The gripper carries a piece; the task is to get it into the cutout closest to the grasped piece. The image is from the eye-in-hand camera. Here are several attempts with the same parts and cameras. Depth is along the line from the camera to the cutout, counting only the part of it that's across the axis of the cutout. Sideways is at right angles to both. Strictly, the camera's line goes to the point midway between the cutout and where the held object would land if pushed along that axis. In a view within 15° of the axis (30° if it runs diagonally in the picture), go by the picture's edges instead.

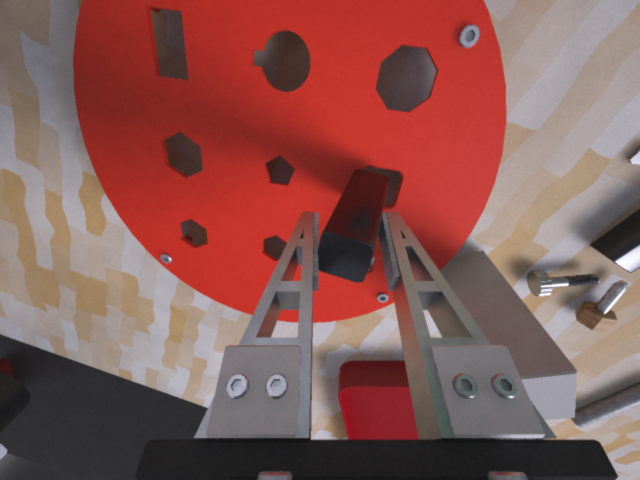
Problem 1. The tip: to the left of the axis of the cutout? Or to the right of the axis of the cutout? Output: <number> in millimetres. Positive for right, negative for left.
-5

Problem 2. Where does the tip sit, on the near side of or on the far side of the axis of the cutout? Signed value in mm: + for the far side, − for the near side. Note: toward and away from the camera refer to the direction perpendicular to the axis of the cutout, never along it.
-2

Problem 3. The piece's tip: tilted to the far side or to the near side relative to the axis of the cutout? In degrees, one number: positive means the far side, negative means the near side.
-4
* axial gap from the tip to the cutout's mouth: 3 mm

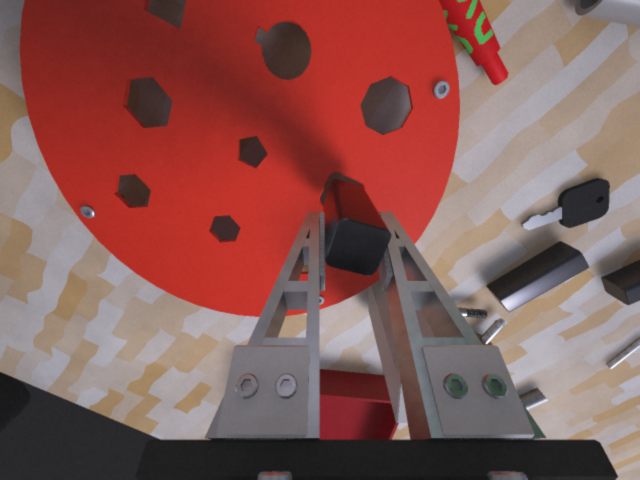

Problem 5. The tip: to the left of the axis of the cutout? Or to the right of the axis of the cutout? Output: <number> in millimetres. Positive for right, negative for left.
0

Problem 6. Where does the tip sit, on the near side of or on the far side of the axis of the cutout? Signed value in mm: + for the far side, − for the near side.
0

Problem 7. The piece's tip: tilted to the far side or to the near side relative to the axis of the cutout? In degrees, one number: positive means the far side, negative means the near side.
0
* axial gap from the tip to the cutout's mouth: 9 mm

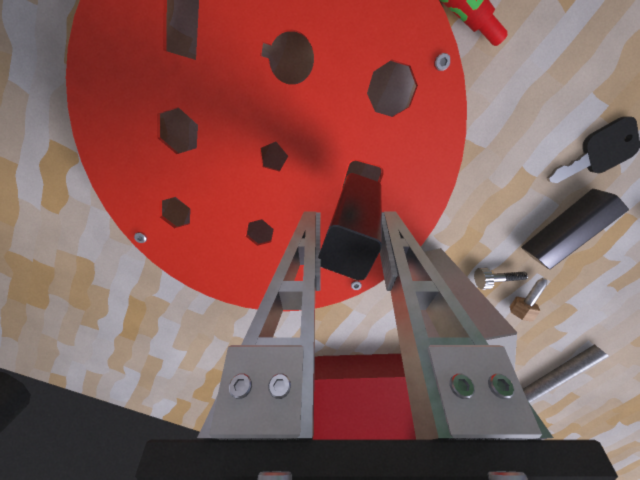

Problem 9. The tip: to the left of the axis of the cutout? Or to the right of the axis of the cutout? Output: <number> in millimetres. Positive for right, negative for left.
-4
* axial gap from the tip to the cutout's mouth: 19 mm
